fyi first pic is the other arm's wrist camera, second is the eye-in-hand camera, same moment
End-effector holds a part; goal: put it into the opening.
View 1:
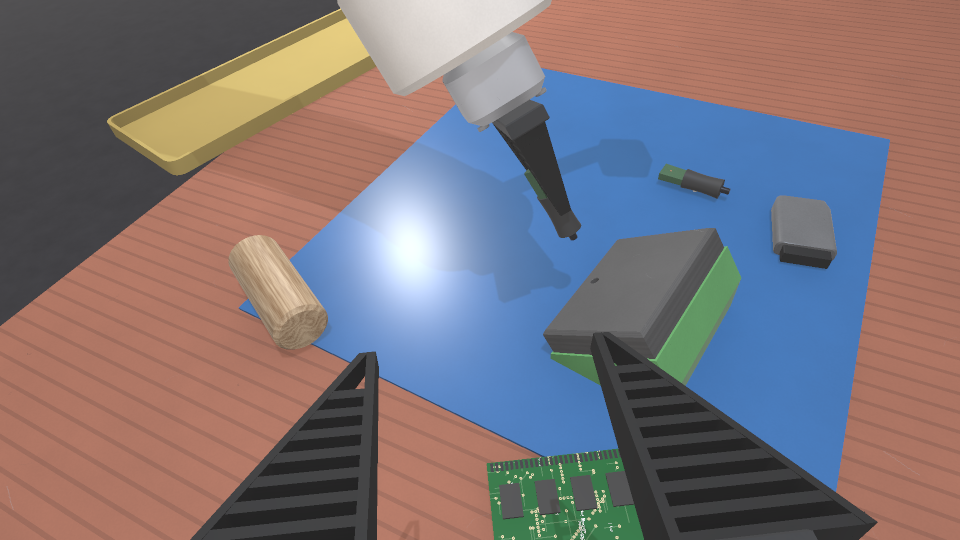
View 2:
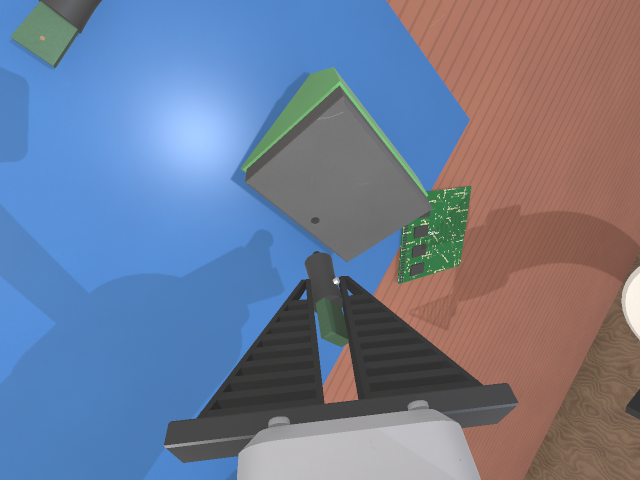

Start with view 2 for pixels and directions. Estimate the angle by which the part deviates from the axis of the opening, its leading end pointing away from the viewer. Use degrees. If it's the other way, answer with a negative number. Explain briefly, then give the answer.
Leading end at [316, 254]
30 mm back along its center line: [330, 313]
If it were straight, that would be at [324, 314]
The difference has a component of 0.6 px away from the viewer
At about 1.57 px/mm, that's 0.6 / 1.57 = 0.4 mm
Its back end leans asin(0.4 / 30) = 1° that way, so its leading end points toward the viewer
Answer: -1
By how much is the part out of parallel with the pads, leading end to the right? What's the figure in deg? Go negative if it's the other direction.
-4
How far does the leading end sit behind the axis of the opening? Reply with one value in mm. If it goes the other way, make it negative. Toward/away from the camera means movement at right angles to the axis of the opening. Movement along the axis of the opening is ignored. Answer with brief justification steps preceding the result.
View 2: leading end at [316, 254], opening at [315, 220]
View 1: leading end at [574, 238], opening at [594, 280]
Let g be the gap along the axis, d the offset away from view 2's camera, and s the offset to the right in view 2
s ≈ -1.5 mm
In view 2 it looks 14.0 mm out along the axis: 0.65 g + 0.76 d + 0.01 s = 14.0
In view 1 it looks 21.7 mm out along the axis: 0.89 g - 0.07 d - 0.45 s = 21.7
Solving: g = 23.5 mm, d = -1.7 mm
Answer: -1.7
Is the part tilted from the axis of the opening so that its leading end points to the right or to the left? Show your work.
Leading end at [316, 254]
30 mm back along its center line: [330, 313]
If it were straight, that would be at [324, 314]
The difference has a component of 6.1 px to the right
At about 2.79 px/mm, that's 6.1 / 2.79 = 2.2 mm
Its back end leans asin(2.2 / 30) = 4° that way, so its leading end points to the left
Answer: left
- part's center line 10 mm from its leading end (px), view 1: [564, 221]
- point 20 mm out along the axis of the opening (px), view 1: [575, 246]
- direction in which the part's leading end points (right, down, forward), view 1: [0.50, 0.76, 0.41]
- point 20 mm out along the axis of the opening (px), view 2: [319, 250]
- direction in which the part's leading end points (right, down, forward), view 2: [-0.18, -0.68, 0.71]
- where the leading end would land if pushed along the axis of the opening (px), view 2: [311, 218]
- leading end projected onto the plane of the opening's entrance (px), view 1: [596, 277]
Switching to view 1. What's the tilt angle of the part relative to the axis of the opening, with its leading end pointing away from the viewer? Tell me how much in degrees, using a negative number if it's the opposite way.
4
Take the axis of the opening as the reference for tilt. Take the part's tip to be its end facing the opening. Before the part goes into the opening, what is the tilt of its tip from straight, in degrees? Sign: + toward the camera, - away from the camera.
-4°
